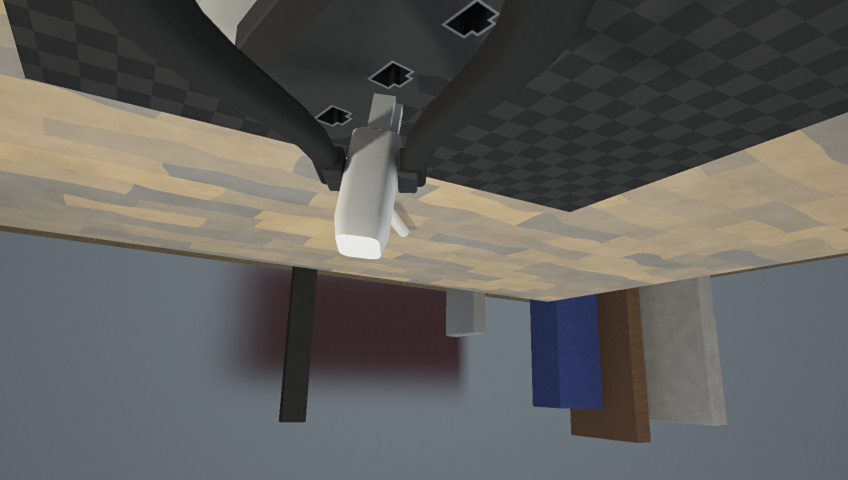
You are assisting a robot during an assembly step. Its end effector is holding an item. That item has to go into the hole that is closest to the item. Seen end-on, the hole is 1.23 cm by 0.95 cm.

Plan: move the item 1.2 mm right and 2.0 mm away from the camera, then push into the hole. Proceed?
Not yet. Tilt the item's rear end 6° right and 10° away from the camera, pivoting on its tip. Twist it 39° clockwise, as seen from its rear end. Then make that move, and slide it straight in.
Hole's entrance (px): (390, 75)
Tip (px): (385, 106)
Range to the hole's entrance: 18.0 cm
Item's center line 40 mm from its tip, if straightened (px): (379, 227)
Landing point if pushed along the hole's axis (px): (386, 71)
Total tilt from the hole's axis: 12°
